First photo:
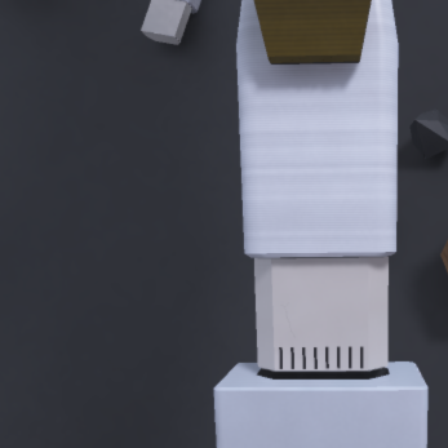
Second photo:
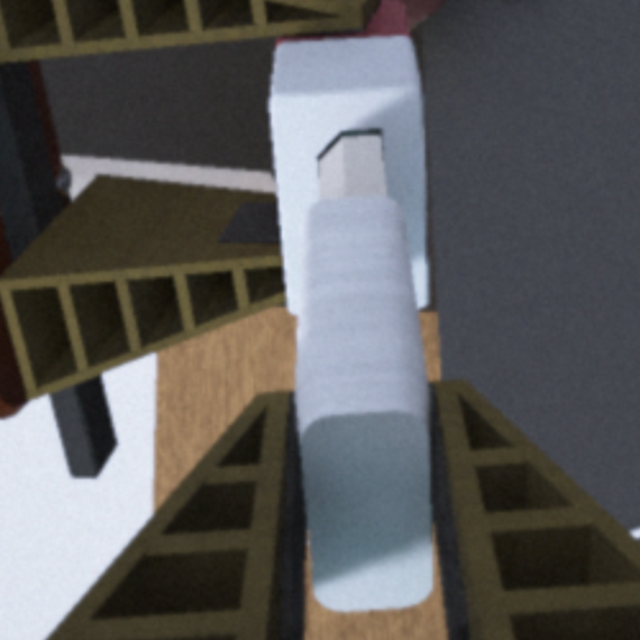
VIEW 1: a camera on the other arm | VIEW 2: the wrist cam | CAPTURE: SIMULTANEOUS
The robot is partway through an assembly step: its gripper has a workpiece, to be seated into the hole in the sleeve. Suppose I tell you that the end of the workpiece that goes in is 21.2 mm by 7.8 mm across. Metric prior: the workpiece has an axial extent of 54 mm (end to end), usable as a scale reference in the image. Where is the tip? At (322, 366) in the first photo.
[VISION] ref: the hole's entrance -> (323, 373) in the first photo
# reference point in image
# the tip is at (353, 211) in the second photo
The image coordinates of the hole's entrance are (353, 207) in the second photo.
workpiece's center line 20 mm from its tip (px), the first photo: (321, 242)
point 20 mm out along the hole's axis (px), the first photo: (321, 250)
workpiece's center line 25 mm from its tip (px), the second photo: (359, 321)
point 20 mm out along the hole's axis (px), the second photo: (357, 290)
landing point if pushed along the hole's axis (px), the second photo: (353, 207)
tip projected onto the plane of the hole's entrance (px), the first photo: (323, 373)
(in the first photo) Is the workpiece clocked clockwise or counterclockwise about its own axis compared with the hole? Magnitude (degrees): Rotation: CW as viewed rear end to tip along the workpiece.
0 degrees
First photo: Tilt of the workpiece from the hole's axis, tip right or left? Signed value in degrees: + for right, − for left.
0
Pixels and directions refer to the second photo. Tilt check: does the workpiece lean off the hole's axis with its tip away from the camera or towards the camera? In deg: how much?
0 degrees
